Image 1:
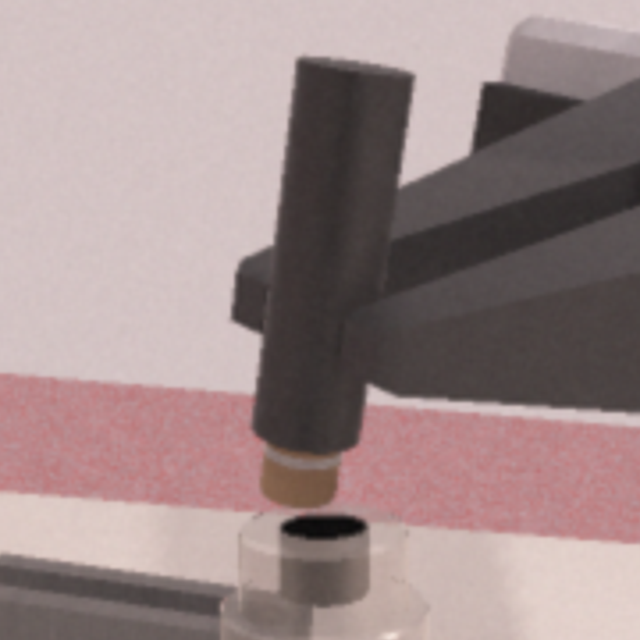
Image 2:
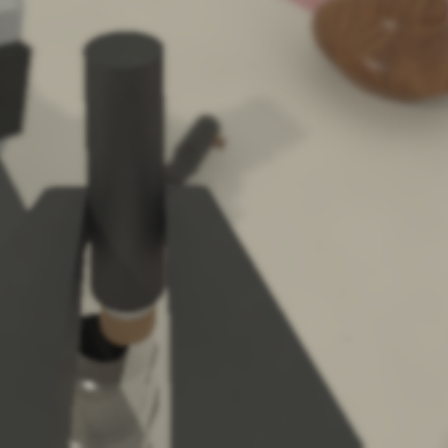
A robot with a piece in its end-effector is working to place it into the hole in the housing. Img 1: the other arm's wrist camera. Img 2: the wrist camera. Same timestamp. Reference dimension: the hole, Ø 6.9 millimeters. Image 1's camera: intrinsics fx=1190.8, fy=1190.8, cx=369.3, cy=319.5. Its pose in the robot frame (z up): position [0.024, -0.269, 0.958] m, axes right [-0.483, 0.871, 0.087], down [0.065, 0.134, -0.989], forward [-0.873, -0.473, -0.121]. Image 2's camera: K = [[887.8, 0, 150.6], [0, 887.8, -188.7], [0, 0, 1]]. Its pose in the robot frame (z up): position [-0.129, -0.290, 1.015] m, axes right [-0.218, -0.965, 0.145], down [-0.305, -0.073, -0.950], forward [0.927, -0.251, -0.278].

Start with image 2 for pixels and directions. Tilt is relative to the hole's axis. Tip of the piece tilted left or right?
Right
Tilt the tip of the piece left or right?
Left
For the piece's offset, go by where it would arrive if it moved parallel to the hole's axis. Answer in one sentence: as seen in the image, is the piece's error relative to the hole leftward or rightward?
Its error is rightward.
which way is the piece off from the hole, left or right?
right
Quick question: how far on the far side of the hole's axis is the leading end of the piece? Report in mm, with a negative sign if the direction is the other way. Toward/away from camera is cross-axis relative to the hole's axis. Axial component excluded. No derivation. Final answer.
0.5
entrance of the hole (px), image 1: (324, 526)
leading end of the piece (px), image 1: (297, 492)
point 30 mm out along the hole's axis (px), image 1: (321, 132)
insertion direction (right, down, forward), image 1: [0.00, 0.99, 0.13]
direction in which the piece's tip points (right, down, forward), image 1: [-0.14, 0.95, 0.29]
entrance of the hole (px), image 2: (100, 337)
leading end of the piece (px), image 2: (128, 324)
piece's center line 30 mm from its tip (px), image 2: (124, 76)
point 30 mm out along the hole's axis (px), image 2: (153, 98)
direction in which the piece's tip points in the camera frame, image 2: [0.01, 0.98, 0.20]
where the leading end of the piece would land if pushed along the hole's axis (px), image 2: (125, 340)
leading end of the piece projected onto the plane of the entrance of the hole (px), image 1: (297, 518)
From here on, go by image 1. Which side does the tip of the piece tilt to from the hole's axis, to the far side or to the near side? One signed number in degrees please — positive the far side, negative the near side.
9
